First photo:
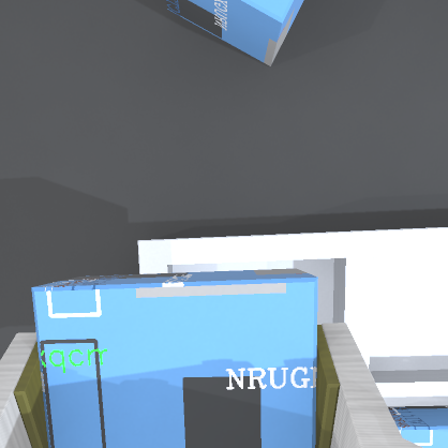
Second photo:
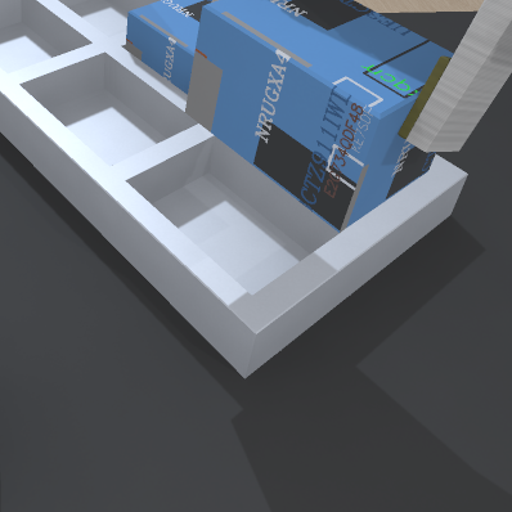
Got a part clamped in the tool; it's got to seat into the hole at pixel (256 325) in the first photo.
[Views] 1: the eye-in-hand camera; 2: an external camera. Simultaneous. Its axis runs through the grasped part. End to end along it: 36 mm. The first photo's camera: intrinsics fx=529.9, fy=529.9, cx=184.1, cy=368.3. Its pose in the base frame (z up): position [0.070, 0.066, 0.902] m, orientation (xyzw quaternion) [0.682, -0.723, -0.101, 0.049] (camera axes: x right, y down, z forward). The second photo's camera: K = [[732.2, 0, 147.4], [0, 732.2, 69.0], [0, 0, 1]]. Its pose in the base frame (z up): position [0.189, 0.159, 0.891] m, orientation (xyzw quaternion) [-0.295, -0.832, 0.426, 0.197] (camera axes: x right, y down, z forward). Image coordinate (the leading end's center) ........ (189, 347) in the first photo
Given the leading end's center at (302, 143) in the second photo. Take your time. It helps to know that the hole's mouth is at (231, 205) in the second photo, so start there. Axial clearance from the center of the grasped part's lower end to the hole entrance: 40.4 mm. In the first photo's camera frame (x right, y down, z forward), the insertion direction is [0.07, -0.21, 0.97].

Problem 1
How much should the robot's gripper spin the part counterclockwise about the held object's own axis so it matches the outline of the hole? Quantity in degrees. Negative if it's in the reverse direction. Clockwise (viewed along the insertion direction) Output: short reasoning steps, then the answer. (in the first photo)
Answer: Across its leading end, its midline runs from (90, 349) to (292, 344)
Matched to the hole, that would run from (90, 349) to (292, 344)
So it's rolled about 0°
Answer: 0

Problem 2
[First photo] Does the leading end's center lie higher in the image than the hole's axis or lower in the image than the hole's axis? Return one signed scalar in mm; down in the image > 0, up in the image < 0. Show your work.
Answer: Leading end at (189, 347), hole at (256, 325)
Gap along the axis ≈ 40.4 mm
Pushed straight in, it lands at (196, 326)
Its miss has a component of 1.9 px down in the image
Scale that way ≈ 2.94 px/mm
Offset = 1.9 / 2.94 = 0.6 mm
Answer: 0.6

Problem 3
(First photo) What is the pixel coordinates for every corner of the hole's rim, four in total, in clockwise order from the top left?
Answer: (167, 264), (346, 257), (343, 383), (173, 387)

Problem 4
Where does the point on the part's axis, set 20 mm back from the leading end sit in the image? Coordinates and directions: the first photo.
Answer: (182, 364)

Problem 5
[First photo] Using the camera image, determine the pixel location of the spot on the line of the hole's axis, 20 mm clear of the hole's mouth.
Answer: (260, 334)

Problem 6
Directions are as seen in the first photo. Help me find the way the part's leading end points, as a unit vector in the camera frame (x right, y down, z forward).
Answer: [0.09, -0.23, 0.97]

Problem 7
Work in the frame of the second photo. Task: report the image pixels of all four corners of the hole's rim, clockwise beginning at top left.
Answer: (125, 180), (215, 135), (342, 231), (252, 295)

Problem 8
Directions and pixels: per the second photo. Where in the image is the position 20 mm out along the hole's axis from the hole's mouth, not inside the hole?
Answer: (240, 158)

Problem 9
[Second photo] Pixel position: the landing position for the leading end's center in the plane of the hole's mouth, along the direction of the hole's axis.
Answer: (277, 243)

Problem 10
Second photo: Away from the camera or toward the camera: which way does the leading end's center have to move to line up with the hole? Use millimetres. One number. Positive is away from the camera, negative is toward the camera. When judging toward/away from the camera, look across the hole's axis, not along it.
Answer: 11.6

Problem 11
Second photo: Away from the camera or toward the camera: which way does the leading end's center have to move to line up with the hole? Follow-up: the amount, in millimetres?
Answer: 11.6 mm away
